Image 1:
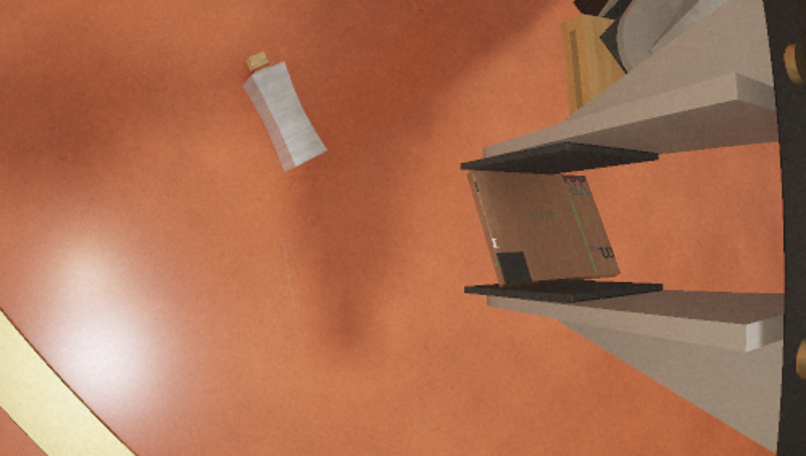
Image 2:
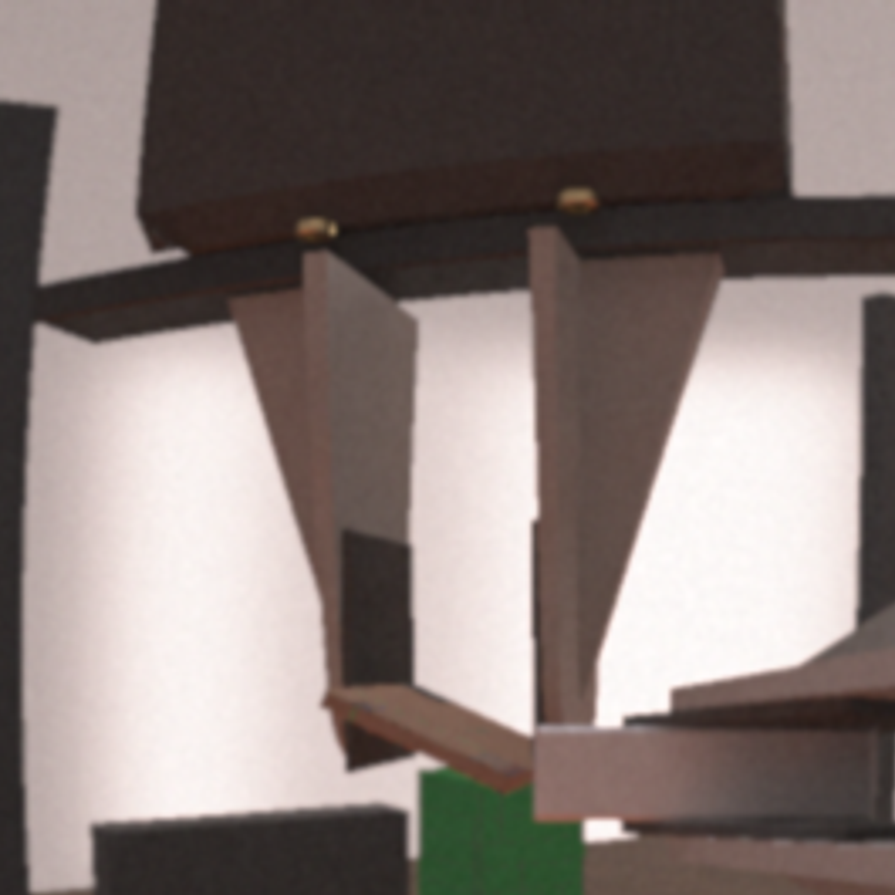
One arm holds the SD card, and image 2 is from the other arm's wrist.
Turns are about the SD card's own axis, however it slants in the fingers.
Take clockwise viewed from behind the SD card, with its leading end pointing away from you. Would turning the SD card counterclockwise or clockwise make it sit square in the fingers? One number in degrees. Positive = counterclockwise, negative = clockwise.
-24
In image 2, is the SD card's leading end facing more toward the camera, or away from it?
Toward
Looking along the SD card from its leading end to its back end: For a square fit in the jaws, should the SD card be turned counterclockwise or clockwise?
Counterclockwise
